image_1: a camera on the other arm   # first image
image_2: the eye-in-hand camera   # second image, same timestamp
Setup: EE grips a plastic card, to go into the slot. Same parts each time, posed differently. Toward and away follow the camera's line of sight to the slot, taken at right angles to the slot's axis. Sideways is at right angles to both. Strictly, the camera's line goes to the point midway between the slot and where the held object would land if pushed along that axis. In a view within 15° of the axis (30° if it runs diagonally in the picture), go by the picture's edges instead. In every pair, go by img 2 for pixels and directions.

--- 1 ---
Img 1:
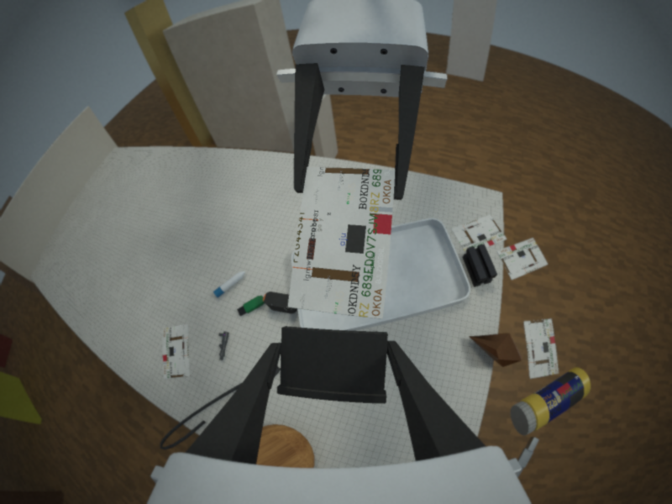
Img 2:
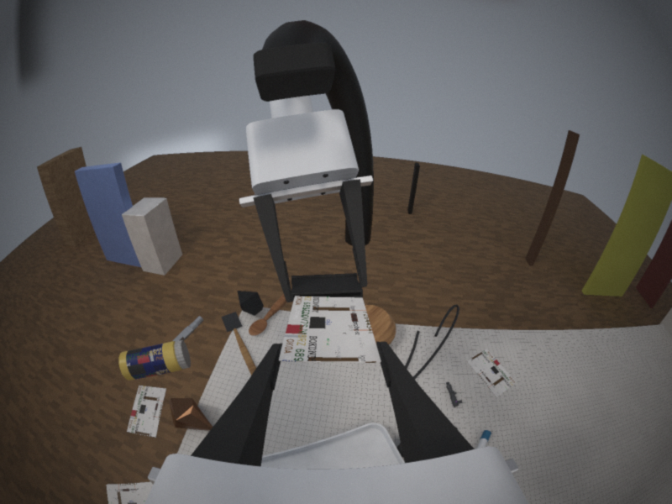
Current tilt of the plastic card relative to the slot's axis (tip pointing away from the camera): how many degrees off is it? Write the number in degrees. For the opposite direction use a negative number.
+0.9

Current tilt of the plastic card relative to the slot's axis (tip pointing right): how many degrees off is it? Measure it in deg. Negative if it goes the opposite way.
+4.1

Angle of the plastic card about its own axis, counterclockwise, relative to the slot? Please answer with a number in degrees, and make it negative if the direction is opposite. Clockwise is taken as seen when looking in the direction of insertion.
-2.5

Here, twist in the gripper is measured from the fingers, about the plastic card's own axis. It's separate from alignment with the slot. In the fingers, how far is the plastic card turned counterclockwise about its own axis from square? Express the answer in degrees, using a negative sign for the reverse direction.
-2.5

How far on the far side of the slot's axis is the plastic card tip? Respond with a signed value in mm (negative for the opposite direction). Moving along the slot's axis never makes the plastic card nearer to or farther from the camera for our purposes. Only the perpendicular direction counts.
-2.9

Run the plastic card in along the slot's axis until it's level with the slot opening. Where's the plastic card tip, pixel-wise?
[327, 292]

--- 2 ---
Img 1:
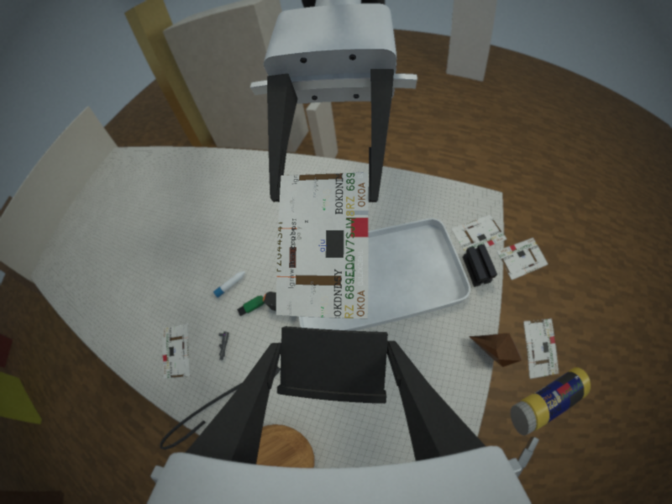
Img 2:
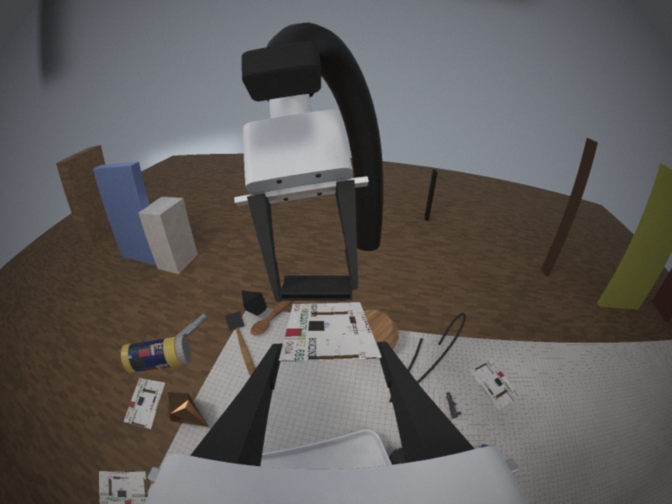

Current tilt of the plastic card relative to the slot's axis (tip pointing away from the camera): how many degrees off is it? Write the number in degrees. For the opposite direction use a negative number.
+3.8

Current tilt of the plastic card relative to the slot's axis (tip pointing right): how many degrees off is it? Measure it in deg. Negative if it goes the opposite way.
-0.9

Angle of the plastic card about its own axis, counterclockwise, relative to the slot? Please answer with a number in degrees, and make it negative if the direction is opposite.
+0.9

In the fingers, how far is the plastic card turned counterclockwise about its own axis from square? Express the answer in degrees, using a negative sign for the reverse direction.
+0.1

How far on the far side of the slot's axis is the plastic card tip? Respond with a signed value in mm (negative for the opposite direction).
+2.8

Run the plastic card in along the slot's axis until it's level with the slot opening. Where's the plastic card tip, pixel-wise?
[326, 300]

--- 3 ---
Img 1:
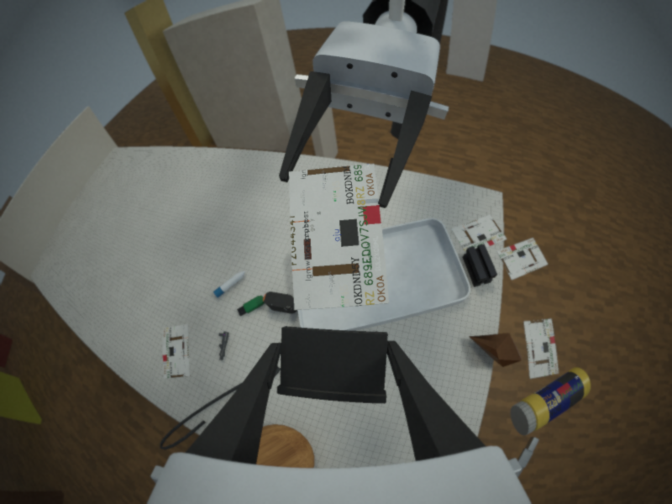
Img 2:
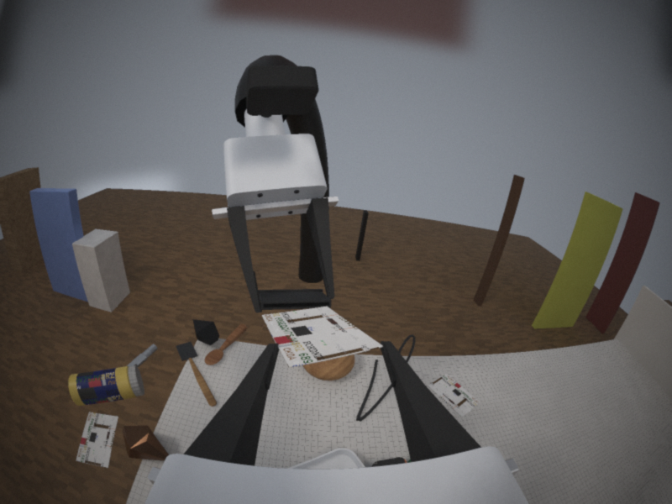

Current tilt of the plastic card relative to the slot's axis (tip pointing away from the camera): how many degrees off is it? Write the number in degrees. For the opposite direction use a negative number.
-3.5

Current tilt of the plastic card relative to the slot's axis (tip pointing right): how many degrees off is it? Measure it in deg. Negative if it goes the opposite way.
-5.6

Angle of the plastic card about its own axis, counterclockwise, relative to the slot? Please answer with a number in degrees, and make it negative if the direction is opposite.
+4.0

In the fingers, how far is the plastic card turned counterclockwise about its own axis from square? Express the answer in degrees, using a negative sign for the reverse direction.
+0.9

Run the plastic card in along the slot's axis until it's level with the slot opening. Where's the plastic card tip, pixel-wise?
[292, 306]
